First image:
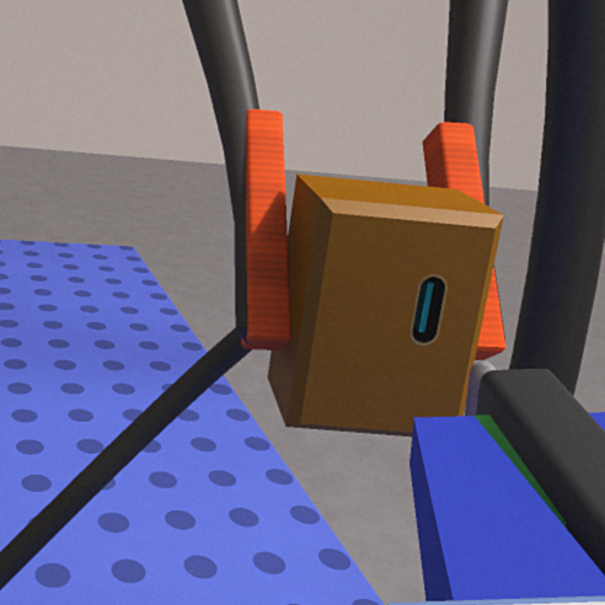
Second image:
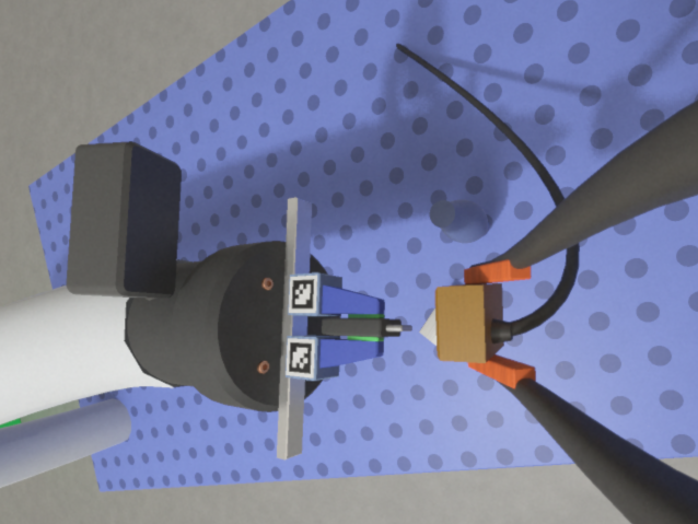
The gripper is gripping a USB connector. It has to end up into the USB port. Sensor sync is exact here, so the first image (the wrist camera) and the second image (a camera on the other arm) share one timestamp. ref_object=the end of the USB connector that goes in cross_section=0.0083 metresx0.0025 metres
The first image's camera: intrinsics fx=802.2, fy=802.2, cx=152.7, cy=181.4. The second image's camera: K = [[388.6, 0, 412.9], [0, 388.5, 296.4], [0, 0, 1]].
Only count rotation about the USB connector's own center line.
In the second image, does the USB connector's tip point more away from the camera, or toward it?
Toward
